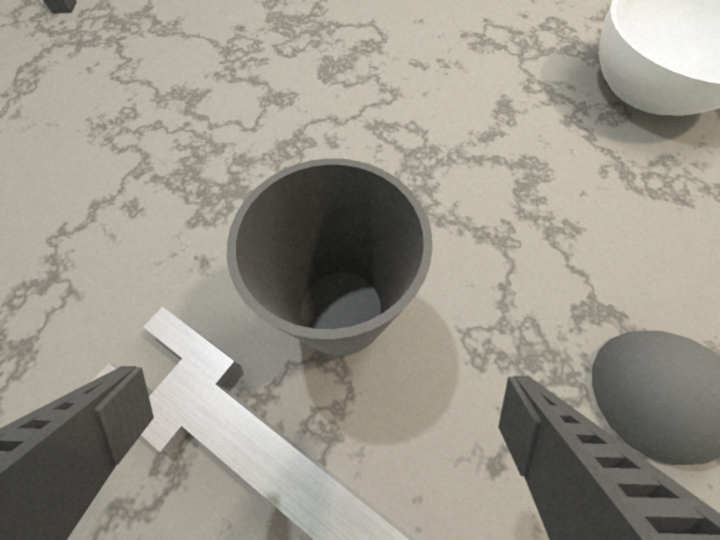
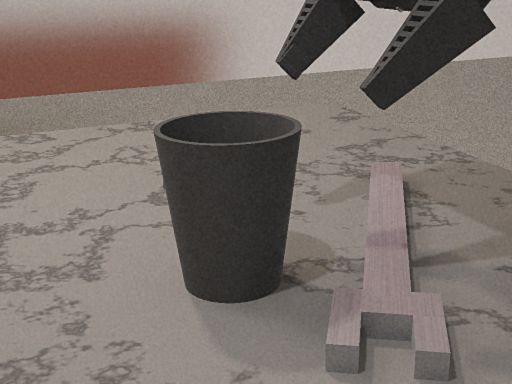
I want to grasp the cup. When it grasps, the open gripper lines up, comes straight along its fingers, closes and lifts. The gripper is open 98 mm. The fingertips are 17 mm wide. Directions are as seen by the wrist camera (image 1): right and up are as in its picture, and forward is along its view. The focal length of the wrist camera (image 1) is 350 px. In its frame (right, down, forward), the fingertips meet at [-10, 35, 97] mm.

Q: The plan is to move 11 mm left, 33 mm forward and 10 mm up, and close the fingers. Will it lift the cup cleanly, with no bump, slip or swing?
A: No

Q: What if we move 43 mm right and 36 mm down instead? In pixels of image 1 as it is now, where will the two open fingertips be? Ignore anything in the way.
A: [302, 522] and [657, 533]

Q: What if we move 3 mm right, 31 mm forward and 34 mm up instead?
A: [209, 271] and [476, 277]

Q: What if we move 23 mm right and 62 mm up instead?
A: [231, 169] and [585, 176]

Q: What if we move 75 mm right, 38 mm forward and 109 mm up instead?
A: [401, 76] and [656, 80]

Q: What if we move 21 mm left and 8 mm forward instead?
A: [97, 383] and [422, 391]

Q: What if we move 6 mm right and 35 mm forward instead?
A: [220, 360] and [480, 366]
